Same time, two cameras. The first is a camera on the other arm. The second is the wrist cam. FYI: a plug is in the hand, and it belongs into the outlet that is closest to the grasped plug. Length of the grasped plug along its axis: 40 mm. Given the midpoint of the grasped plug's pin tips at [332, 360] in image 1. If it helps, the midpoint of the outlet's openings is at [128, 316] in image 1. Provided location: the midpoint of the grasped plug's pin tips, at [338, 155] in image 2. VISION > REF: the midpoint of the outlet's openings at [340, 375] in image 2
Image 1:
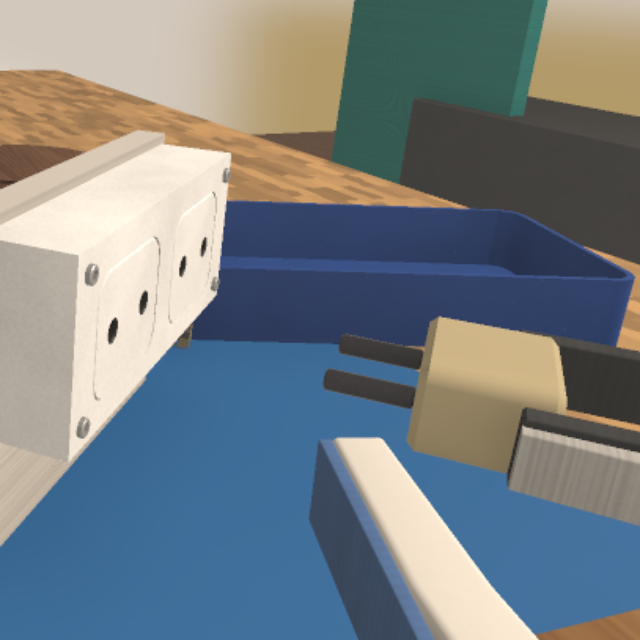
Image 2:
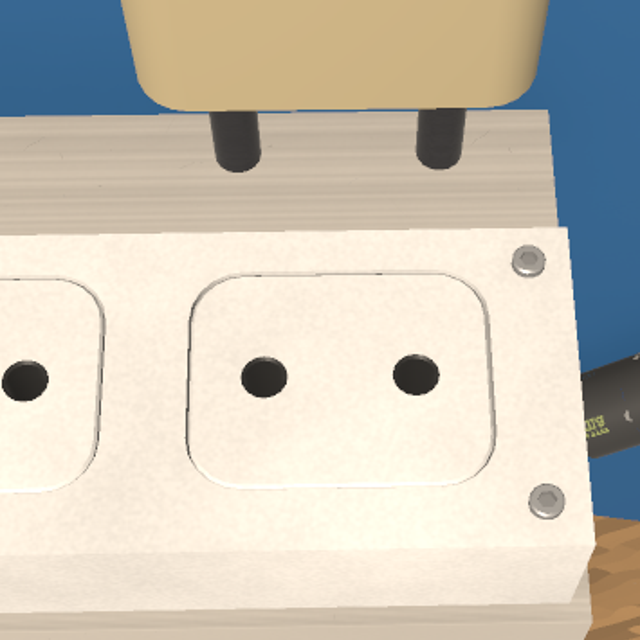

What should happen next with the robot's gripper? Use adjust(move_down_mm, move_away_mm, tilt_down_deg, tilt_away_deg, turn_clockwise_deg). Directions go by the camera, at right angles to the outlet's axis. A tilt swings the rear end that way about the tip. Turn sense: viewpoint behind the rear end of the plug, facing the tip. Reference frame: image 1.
adjust(0.0, 0.3, 0, 0, 0)
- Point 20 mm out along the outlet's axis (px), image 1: [215, 334]
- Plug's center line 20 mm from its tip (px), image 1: [437, 382]
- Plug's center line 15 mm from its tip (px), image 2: [336, 47]
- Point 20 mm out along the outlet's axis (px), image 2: [338, 292]
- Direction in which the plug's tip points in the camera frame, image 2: [-0.01, 0.38, 0.93]
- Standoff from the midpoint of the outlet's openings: 44.9 mm
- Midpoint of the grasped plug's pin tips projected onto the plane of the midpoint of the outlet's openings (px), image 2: [342, 376]
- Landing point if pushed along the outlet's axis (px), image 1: [128, 316]
